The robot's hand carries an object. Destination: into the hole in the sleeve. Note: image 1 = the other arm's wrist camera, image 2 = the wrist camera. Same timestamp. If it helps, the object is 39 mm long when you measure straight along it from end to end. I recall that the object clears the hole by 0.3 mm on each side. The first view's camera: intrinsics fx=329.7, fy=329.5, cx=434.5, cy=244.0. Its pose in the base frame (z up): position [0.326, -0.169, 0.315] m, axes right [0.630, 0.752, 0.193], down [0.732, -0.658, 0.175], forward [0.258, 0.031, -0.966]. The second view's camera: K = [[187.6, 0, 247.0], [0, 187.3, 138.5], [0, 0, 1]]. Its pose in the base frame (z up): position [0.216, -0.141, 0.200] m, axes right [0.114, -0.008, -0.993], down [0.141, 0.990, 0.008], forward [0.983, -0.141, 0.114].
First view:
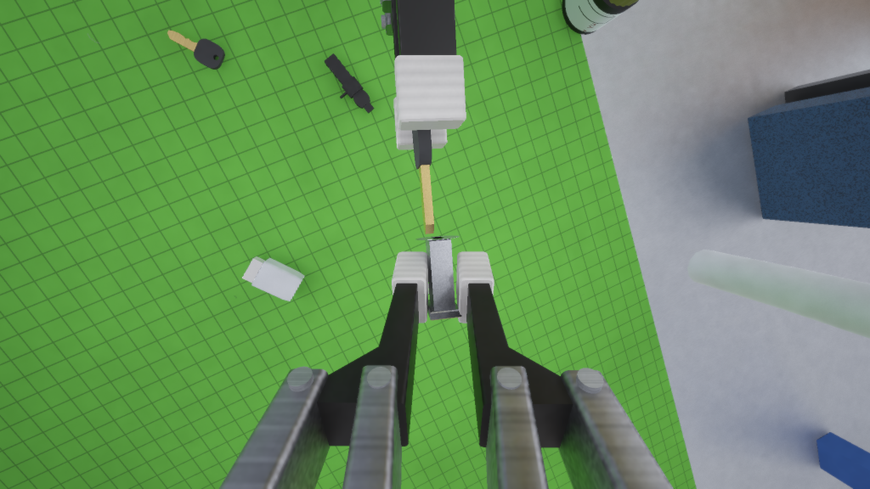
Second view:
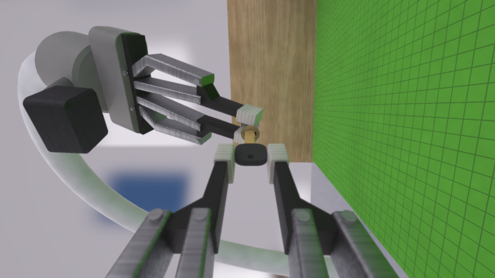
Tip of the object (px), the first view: (429, 233)
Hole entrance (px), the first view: (437, 237)
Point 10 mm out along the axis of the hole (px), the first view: (435, 206)
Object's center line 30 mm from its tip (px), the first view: (420, 135)
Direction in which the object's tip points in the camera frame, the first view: [0.08, 0.99, 0.10]
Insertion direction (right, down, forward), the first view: [0.07, 0.99, 0.10]
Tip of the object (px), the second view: (250, 131)
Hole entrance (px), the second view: (250, 133)
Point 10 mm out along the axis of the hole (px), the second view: (250, 140)
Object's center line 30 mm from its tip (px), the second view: (250, 154)
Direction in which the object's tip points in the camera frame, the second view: [0.01, -0.47, 0.88]
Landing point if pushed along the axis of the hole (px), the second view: (250, 130)
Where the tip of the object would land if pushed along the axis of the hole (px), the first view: (429, 238)
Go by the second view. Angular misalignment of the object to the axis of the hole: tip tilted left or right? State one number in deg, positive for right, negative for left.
0
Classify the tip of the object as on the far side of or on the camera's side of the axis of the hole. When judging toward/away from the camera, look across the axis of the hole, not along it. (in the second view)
Camera's side
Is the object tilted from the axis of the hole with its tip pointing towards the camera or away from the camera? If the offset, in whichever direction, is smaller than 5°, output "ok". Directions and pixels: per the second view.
ok
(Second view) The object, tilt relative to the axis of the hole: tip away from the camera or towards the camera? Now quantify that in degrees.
Away, 1°
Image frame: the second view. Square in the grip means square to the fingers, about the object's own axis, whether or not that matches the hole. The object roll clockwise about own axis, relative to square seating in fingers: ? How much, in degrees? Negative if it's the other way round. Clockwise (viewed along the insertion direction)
0
